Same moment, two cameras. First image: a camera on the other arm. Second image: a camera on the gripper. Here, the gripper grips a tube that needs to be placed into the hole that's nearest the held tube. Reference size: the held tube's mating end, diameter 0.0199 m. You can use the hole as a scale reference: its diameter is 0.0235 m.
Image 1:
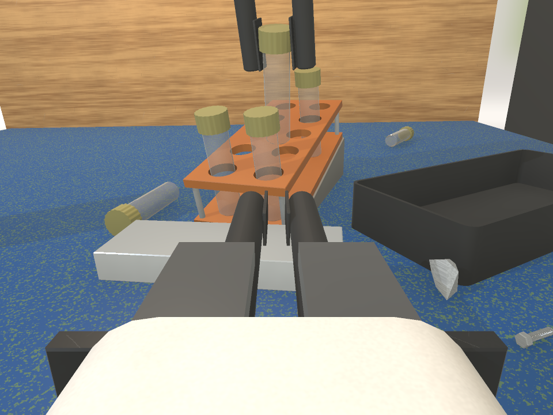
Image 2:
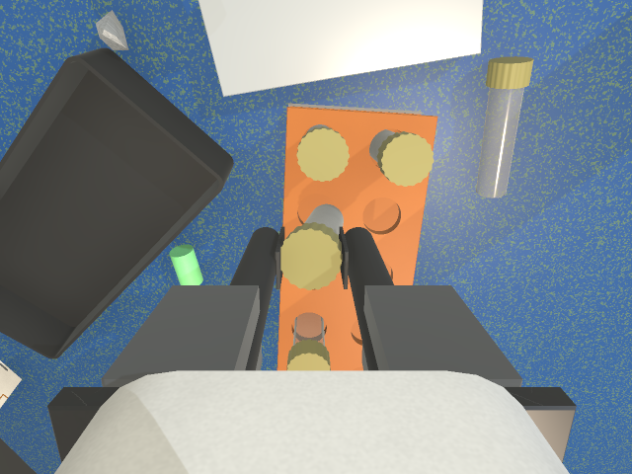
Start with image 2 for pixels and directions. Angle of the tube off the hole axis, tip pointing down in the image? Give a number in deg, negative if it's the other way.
+5

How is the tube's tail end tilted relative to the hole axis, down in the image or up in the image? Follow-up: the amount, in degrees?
5 deg up

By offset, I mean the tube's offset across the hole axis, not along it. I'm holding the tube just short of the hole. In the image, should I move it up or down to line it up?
up

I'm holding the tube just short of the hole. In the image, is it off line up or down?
down

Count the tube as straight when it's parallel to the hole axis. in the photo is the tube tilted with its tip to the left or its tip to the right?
right

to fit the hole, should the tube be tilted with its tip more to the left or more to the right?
left
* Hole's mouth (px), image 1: x=285, y=151
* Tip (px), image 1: x=278, y=139
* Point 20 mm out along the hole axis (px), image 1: x=282, y=129
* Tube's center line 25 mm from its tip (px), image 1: x=277, y=111
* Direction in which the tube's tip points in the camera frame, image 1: [0.02, 0.77, 0.63]
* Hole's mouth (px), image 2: x=316, y=212
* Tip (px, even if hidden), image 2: x=326, y=220
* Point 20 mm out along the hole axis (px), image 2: x=317, y=221
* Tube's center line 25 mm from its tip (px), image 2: x=323, y=228
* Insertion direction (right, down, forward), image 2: [0.00, -0.32, 0.95]
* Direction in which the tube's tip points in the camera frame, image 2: [0.11, -0.23, 0.97]
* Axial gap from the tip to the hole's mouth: 10.1 mm
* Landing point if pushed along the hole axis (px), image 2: x=326, y=216
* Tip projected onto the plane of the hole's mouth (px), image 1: x=279, y=150

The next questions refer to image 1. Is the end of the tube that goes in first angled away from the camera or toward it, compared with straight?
away

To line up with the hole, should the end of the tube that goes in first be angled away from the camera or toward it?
toward
